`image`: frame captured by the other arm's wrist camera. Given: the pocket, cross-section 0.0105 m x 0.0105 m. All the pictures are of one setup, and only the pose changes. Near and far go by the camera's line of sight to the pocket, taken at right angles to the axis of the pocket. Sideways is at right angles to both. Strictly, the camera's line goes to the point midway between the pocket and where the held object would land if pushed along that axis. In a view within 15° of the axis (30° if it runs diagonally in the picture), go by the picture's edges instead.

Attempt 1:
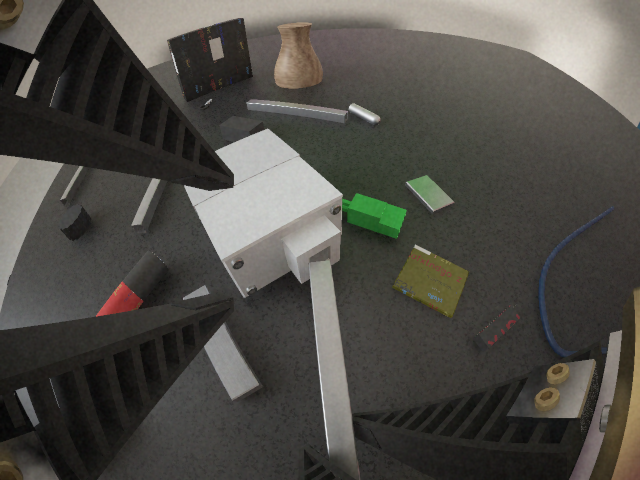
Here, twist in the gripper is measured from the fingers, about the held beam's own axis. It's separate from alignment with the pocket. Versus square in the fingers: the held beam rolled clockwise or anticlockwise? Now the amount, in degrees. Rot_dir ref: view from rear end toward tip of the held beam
Anticlockwise, 14°
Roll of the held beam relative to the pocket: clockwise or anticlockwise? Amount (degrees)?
0°
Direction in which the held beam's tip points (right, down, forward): [-0.10, -0.78, 0.62]

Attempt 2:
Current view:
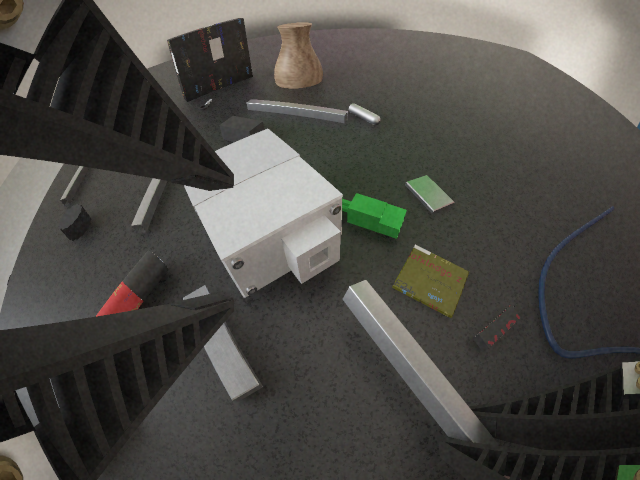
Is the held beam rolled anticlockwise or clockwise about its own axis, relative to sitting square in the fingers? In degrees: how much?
Clockwise, 1°
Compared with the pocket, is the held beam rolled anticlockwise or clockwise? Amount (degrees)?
Clockwise, 20°
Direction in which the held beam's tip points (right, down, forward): [-0.53, -0.67, 0.51]

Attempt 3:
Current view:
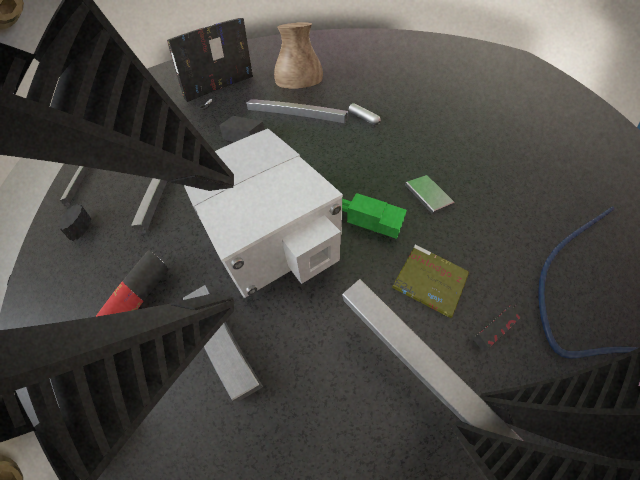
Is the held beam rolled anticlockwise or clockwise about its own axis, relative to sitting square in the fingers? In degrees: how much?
Anticlockwise, 10°
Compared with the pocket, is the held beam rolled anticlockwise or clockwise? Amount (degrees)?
Anticlockwise, 10°
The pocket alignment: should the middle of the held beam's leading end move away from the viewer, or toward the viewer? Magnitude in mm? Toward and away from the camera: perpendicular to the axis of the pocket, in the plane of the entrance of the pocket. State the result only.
Away, 4.5 mm
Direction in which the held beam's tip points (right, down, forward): [-0.63, -0.62, 0.46]

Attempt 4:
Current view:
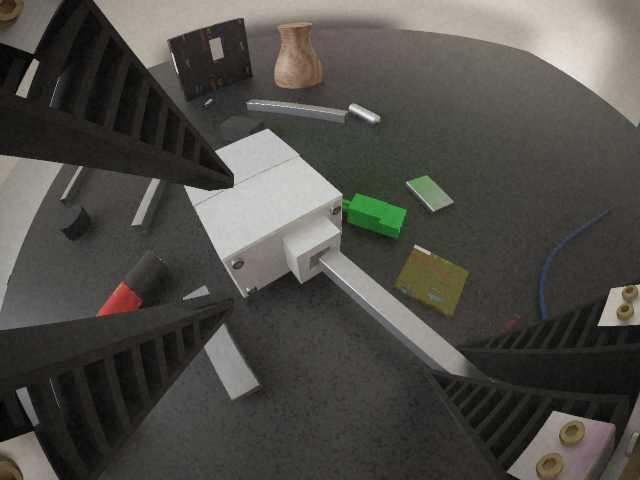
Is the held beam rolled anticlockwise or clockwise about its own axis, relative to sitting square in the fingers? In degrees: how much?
0°
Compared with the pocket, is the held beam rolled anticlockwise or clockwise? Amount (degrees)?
Anticlockwise, 2°
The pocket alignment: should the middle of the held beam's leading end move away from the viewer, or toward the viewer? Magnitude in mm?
Toward, 2.3 mm
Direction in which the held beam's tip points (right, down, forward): [-0.68, -0.58, 0.46]

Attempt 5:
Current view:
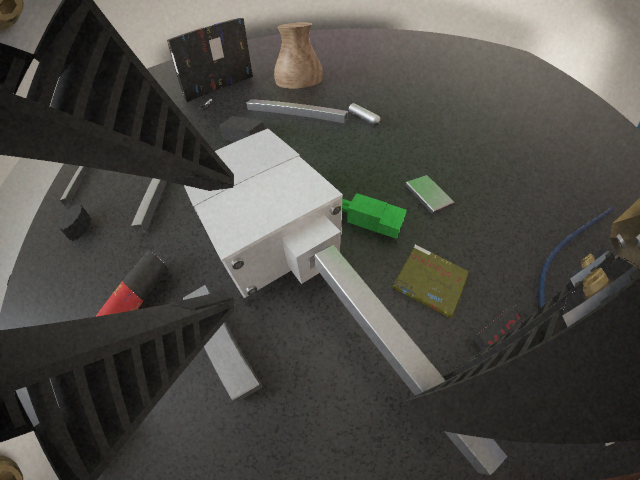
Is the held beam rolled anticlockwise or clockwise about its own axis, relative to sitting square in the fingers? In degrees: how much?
Anticlockwise, 27°
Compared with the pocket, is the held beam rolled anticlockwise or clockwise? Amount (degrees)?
Clockwise, 2°
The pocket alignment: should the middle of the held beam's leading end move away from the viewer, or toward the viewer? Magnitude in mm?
Away, 6.0 mm
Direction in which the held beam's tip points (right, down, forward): [-0.55, -0.68, 0.49]

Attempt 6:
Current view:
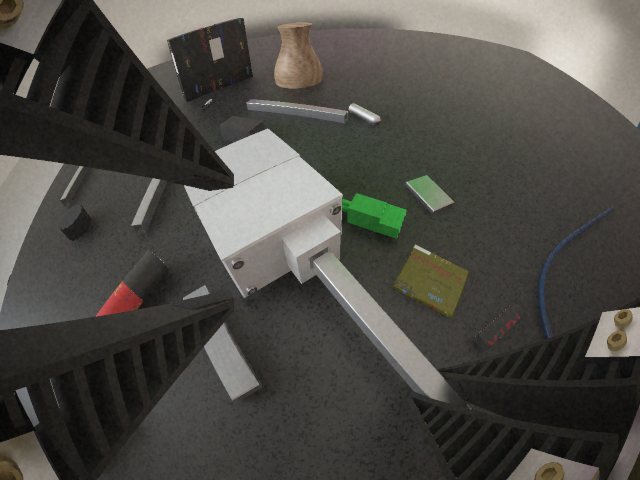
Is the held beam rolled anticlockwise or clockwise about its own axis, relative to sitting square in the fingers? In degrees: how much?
0°
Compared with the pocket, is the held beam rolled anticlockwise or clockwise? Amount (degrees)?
0°
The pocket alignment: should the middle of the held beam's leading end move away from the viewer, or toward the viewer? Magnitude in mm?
0.0 mm
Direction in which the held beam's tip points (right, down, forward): [-0.58, -0.65, 0.50]

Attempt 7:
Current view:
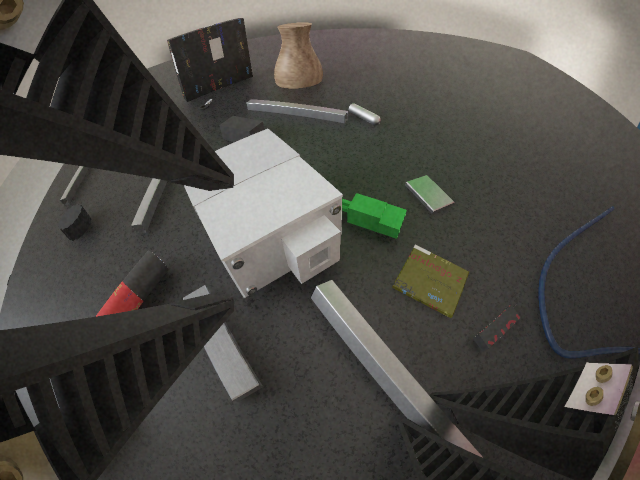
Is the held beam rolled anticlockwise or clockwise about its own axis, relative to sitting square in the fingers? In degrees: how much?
Clockwise, 22°
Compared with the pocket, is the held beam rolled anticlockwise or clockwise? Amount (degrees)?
Clockwise, 22°
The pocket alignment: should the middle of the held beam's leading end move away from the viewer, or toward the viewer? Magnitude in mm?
Toward, 6.8 mm
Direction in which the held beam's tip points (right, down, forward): [-0.58, -0.67, 0.46]
